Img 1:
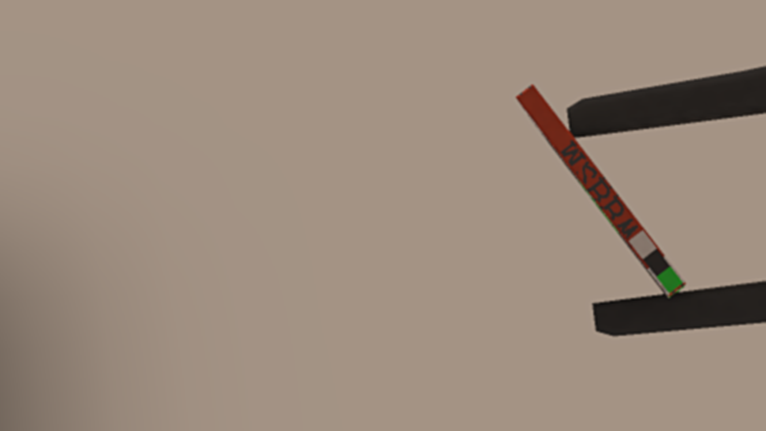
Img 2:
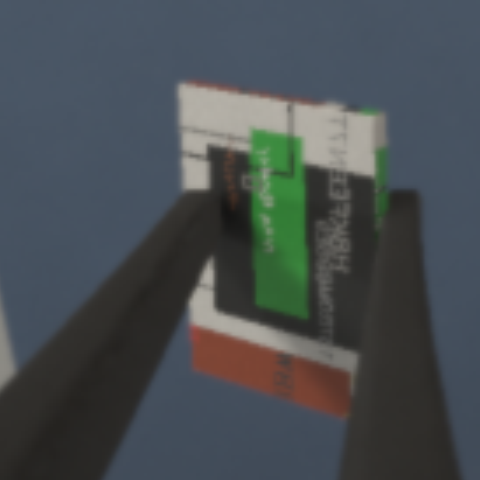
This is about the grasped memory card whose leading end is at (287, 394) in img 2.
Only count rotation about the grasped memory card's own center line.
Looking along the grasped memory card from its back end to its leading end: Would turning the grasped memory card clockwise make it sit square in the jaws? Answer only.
no

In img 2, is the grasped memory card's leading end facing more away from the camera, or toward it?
away

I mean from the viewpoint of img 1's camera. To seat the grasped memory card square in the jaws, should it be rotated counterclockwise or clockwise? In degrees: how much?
clockwise, 30°
